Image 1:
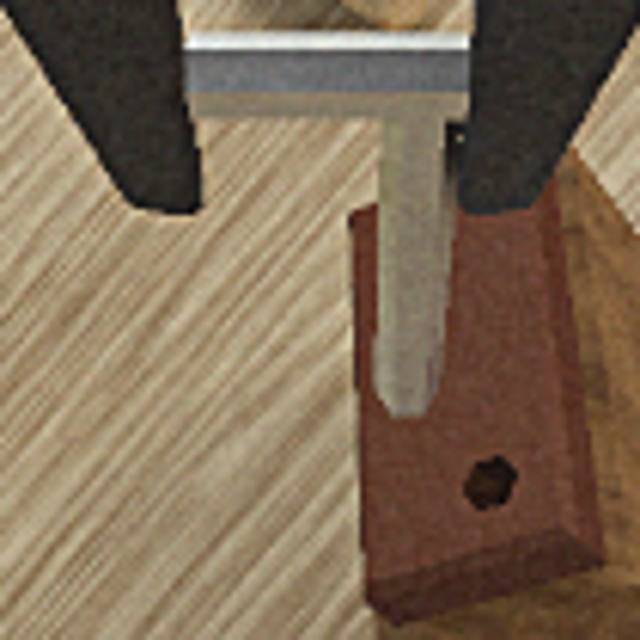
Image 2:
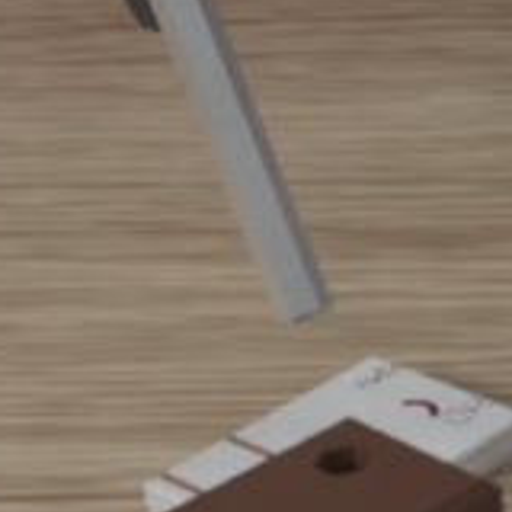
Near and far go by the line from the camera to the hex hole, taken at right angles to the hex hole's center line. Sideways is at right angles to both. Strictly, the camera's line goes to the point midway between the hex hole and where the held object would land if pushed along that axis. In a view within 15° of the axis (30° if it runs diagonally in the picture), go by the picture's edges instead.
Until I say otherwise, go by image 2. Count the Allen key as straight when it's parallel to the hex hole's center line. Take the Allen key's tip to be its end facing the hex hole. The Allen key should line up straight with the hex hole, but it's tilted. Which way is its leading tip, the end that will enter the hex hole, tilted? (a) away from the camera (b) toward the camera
b
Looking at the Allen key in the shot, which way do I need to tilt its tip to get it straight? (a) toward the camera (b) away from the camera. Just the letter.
b
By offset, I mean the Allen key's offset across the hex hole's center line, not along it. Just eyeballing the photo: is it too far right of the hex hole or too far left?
It's too far left.
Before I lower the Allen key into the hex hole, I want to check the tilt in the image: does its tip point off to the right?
Yes
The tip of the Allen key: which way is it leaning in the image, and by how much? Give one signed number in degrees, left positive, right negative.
-13°
